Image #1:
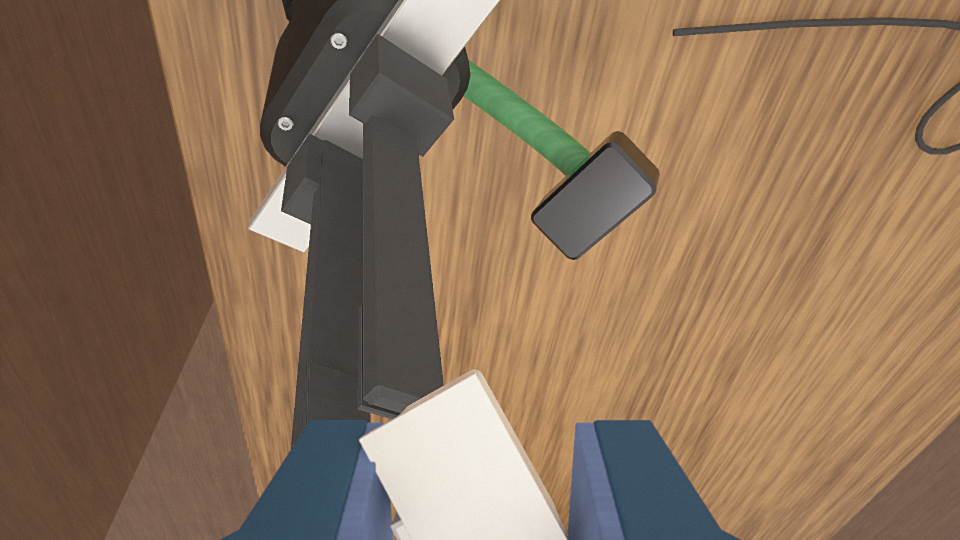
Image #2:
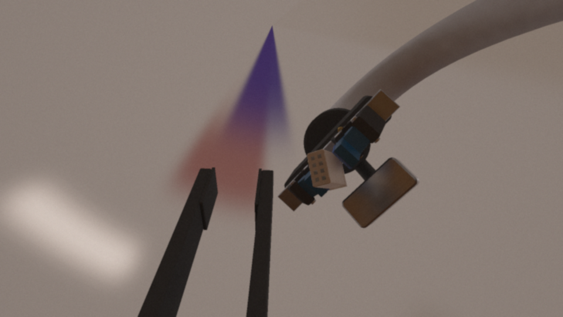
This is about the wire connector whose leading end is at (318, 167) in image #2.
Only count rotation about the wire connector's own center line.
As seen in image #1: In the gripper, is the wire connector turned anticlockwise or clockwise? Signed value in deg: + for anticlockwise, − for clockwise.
29
